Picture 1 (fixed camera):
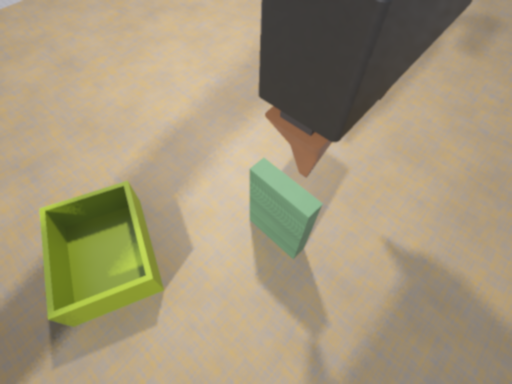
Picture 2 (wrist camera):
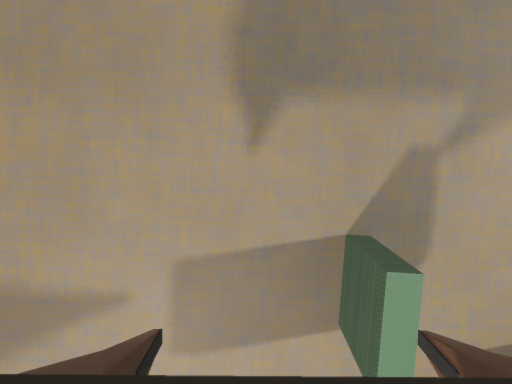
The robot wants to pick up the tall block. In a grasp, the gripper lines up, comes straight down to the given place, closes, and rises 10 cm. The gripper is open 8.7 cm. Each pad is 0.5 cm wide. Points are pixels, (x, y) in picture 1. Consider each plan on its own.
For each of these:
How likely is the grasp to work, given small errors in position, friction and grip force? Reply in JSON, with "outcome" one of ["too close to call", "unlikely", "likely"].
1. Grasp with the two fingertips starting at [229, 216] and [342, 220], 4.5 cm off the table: {"outcome": "likely"}
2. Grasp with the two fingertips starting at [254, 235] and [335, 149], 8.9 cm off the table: {"outcome": "unlikely"}
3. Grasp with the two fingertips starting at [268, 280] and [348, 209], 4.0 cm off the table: {"outcome": "likely"}
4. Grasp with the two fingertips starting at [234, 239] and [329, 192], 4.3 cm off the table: {"outcome": "likely"}
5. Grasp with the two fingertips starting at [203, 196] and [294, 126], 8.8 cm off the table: {"outcome": "unlikely"}
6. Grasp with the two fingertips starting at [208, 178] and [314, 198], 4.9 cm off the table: {"outcome": "unlikely"}
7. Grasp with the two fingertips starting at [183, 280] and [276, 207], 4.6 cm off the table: {"outcome": "unlikely"}
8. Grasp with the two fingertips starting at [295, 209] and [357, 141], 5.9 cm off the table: {"outcome": "unlikely"}
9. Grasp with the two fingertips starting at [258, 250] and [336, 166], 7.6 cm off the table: {"outcome": "likely"}
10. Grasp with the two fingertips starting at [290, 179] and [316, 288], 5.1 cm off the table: {"outcome": "too close to call"}
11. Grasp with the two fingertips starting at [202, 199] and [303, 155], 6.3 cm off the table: {"outcome": "likely"}
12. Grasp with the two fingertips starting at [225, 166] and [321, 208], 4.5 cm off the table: {"outcome": "unlikely"}
